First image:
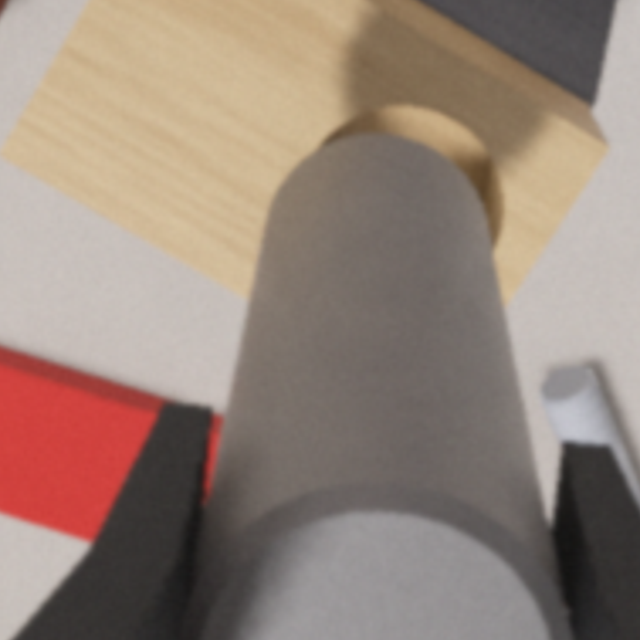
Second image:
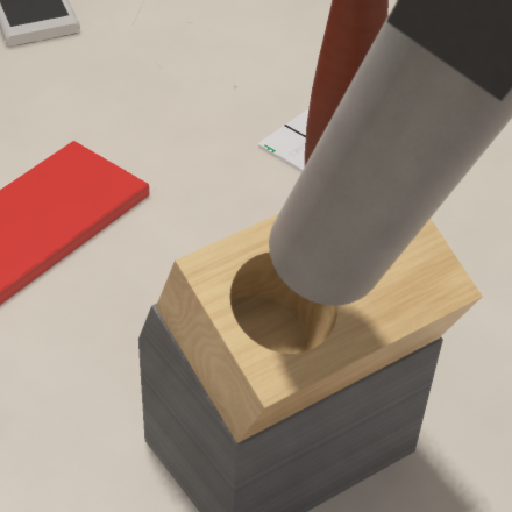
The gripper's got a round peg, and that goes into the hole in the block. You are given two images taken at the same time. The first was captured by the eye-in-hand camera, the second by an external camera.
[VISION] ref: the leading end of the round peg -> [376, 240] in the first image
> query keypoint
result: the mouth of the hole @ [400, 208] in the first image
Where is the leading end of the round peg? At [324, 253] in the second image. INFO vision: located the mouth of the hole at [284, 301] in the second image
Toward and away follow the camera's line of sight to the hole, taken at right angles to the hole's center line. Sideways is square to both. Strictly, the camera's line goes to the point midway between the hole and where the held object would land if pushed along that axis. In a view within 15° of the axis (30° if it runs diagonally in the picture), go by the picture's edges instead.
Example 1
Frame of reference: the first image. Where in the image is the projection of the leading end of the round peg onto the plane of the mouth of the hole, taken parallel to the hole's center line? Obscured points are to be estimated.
[375, 194]
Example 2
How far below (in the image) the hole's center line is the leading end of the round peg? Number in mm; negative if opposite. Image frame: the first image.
-2
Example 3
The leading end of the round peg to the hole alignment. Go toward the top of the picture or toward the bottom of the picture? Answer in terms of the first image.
down
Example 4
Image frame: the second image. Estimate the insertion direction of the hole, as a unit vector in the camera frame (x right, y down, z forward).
[-0.19, 0.32, 0.93]
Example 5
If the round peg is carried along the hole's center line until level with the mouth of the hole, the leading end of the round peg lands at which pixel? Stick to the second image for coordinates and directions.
[296, 295]
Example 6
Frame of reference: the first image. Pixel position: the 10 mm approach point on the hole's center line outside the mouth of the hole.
[401, 228]
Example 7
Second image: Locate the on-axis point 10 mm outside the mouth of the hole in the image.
[295, 284]
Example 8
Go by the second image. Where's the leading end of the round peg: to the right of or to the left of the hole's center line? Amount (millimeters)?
right, 2 mm
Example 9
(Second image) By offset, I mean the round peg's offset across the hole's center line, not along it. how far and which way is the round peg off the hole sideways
2 mm right
